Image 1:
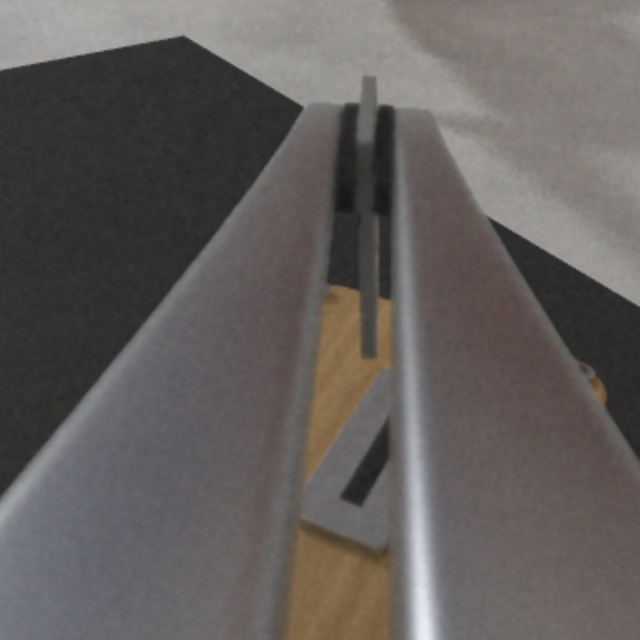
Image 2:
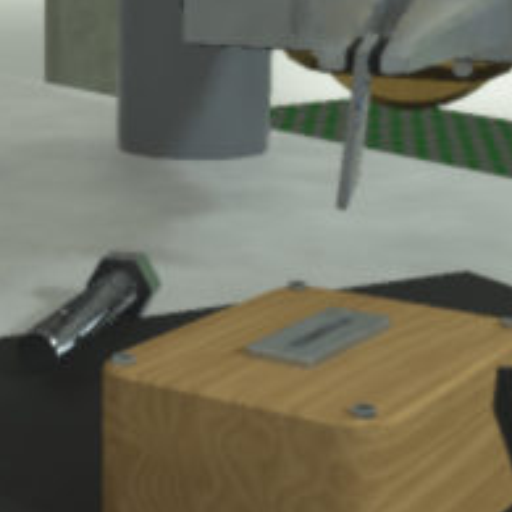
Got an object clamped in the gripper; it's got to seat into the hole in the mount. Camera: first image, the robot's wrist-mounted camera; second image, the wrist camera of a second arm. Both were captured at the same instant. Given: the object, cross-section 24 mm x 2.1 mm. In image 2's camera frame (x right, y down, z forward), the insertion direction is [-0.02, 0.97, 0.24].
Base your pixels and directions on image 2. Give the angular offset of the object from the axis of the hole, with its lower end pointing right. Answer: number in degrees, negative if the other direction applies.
-5
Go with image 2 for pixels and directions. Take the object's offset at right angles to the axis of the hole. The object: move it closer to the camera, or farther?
Closer
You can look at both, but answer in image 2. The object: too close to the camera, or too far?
Too far
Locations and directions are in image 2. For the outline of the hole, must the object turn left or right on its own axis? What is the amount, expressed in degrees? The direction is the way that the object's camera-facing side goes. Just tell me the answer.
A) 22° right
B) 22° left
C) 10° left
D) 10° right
B
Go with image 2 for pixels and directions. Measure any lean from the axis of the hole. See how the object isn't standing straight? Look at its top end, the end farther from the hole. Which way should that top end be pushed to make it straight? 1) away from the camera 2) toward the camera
1
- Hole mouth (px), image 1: [382, 446]
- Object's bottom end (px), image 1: [370, 309]
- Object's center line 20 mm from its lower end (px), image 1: [368, 185]
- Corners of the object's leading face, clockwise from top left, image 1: [365, 267], [379, 267], [376, 359], [361, 359]
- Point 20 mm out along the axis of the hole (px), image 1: [393, 342]
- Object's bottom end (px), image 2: [347, 195]
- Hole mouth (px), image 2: [321, 331]
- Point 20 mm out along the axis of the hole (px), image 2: [324, 237]
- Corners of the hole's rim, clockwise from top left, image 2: [282, 344], [341, 315], [357, 318], [298, 347]
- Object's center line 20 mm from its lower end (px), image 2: [359, 100]
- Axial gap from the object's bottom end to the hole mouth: 28 mm
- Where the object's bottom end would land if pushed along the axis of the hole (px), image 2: [342, 327]
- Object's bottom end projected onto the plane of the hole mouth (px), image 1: [357, 461]
